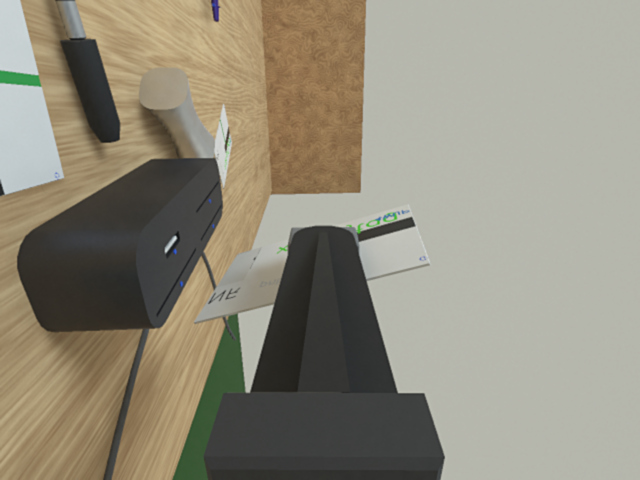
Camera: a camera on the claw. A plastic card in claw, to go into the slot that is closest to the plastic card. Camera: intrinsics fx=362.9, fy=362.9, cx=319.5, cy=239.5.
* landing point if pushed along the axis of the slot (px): (180, 285)
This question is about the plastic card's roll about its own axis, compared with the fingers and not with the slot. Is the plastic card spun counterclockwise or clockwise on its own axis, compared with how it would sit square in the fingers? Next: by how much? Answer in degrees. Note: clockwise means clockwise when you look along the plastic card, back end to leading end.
counterclockwise, 1.5 degrees
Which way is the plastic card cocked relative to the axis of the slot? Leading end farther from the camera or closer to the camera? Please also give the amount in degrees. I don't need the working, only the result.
farther, 17.2 degrees
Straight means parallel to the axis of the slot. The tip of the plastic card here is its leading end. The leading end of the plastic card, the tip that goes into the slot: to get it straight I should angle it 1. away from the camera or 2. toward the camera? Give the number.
2
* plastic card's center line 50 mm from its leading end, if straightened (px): (334, 280)
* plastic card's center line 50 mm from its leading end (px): (328, 253)
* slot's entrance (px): (179, 277)
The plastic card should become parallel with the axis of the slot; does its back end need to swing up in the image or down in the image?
down
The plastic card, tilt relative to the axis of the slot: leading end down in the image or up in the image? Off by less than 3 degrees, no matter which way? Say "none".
down
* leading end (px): (219, 283)
